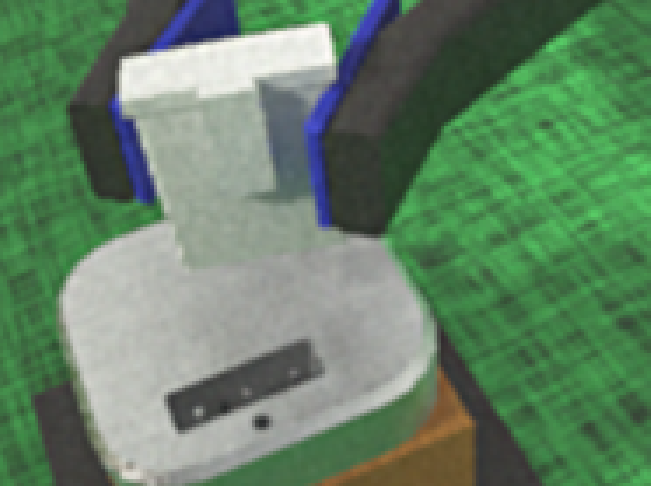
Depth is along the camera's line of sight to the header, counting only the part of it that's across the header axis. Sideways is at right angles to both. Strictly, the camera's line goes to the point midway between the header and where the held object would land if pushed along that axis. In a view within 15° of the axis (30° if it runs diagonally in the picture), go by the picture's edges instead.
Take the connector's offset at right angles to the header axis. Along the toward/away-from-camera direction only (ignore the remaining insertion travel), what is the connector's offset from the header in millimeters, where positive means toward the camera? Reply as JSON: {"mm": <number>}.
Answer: {"mm": -7.8}
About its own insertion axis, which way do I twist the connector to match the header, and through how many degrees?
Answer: Counterclockwise, through 15 degrees.
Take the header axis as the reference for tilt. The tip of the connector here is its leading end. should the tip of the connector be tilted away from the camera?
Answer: no
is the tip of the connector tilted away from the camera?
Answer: yes
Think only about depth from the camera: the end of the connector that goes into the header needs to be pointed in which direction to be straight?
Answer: Toward the camera
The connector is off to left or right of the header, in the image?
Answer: Right
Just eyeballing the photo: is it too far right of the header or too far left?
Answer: It's too far right.
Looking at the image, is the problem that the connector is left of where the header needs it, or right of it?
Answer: It's right of it.
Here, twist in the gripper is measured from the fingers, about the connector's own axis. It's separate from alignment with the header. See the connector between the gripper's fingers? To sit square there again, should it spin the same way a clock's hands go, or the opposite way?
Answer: It should spin the same way as a clock's hands, by 24°.
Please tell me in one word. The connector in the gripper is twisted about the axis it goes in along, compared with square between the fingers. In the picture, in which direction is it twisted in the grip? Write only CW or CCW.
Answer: CCW
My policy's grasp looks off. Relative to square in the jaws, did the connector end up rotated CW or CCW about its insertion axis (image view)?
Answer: CCW
